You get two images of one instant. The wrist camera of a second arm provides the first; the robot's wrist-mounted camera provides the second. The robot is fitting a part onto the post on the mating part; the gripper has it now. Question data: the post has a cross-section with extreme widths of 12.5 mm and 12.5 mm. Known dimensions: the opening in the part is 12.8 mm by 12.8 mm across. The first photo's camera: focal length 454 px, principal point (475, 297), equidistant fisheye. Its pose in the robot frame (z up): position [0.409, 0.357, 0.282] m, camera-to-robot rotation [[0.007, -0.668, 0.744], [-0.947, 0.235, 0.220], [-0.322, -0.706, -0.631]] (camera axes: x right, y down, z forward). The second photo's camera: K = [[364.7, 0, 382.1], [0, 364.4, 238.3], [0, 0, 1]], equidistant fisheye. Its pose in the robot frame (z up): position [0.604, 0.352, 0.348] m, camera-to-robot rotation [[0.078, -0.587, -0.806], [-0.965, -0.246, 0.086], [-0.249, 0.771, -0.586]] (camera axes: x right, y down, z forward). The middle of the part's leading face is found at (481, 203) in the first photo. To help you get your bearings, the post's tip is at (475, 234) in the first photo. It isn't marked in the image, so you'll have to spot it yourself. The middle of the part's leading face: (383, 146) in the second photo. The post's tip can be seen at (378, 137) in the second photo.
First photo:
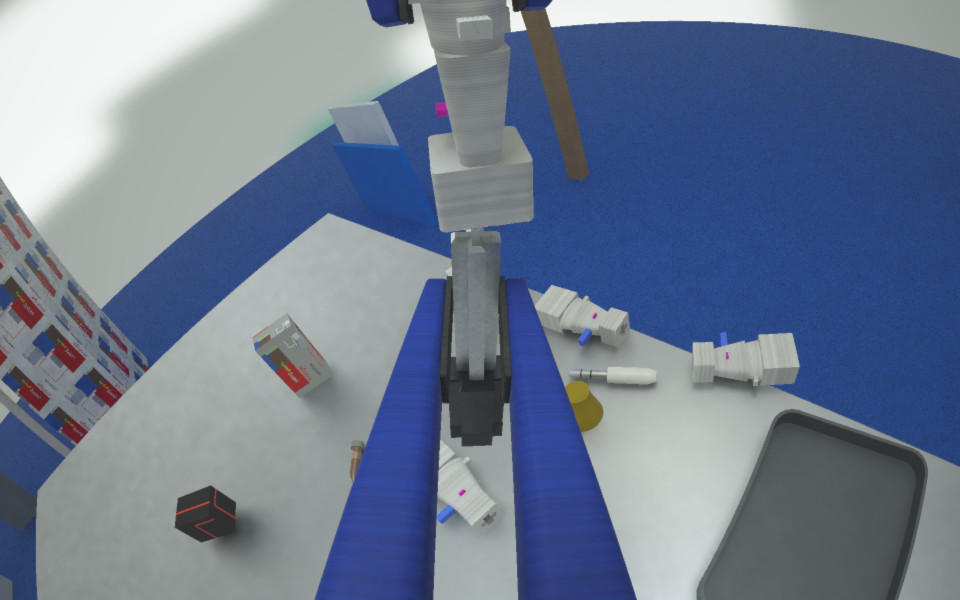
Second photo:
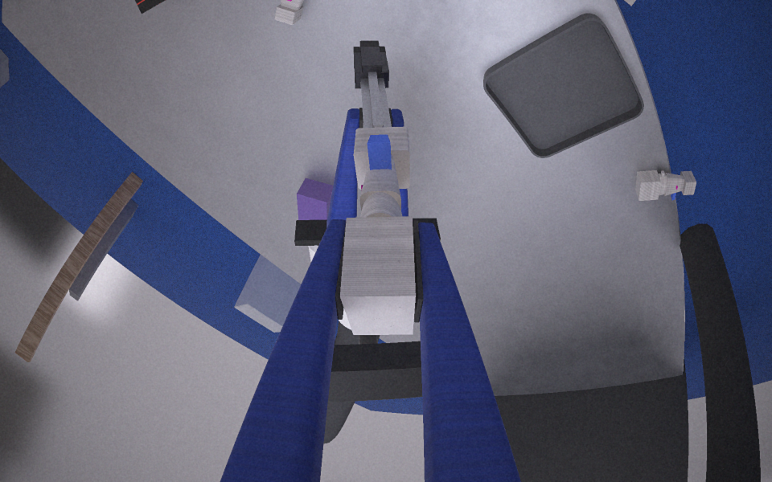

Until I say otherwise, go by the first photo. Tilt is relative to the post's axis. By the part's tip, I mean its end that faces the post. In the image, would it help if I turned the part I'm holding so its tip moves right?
No

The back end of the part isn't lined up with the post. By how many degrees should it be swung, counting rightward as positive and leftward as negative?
+5°

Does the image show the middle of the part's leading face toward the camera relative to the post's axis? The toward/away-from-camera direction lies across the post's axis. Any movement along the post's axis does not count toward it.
no

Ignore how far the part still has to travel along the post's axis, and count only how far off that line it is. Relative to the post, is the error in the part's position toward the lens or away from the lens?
Away from the lens

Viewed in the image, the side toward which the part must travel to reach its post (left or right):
Left

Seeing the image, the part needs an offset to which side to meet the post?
The left

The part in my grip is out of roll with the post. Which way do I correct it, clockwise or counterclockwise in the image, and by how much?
Clockwise, by 4°.

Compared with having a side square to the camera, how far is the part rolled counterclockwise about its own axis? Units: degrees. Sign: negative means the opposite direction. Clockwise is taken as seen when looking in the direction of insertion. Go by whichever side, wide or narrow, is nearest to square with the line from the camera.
5

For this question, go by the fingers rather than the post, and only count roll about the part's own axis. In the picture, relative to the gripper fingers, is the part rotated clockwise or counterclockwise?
It's rotated counterclockwise.

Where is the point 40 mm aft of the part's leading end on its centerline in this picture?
(466, 39)

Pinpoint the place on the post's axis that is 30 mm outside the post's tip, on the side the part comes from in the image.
(475, 120)

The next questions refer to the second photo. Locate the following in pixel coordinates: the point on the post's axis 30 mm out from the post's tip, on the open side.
(383, 185)

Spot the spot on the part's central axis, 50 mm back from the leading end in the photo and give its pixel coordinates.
(381, 243)

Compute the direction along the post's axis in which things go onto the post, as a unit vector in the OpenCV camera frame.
[-0.07, -0.81, 0.58]

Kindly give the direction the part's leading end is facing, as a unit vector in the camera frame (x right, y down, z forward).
[0.01, -0.82, 0.57]

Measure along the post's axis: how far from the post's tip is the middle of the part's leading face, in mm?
8.1 mm

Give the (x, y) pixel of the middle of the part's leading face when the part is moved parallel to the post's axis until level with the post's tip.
(381, 135)

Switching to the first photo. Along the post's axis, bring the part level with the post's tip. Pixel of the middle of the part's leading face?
(481, 230)

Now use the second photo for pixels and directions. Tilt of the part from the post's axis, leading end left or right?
right

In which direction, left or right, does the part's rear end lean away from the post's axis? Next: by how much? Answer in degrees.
left, 5°
